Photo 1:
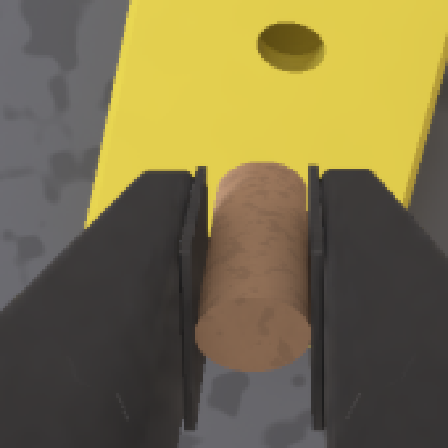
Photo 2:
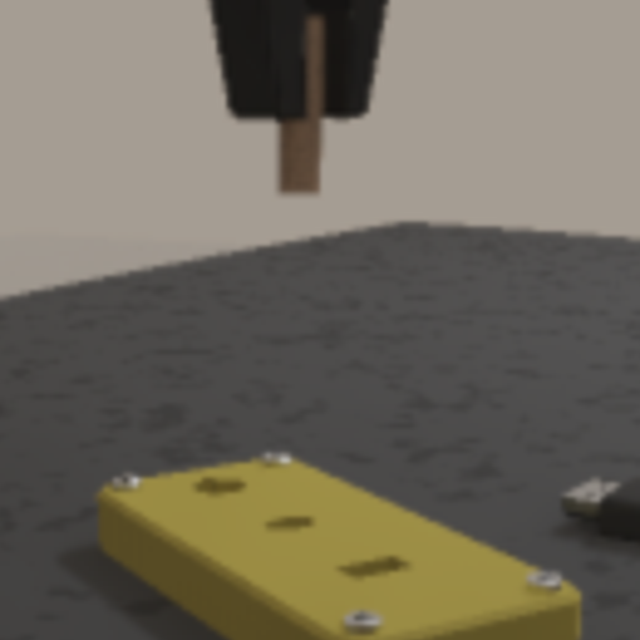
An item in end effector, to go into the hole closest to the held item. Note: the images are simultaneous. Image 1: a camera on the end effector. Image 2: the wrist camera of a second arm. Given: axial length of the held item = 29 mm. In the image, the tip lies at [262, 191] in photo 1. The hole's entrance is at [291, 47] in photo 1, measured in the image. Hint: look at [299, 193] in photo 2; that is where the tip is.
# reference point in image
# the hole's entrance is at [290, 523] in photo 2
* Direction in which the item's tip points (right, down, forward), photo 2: [-0.02, 0.95, 0.31]
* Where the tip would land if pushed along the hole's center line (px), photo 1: [271, 44]

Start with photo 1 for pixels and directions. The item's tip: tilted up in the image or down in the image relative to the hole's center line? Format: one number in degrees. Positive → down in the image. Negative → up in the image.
0

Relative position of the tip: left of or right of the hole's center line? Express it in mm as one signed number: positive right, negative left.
-2.6

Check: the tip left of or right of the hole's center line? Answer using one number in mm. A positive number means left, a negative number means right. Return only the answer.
2.6

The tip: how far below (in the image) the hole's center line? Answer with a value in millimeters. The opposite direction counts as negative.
-0.4
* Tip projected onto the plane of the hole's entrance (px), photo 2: [302, 520]

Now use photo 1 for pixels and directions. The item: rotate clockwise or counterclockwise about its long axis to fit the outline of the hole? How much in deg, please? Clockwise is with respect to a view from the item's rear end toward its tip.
13 degrees clockwise

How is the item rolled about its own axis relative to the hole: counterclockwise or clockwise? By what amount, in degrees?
13 degrees counterclockwise
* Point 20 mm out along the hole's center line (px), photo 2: [287, 409]
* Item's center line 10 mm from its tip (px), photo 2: [299, 133]
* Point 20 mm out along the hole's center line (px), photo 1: [290, 88]
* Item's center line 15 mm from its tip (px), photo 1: [257, 255]

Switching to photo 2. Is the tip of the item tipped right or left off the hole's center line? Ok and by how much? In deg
0 degrees
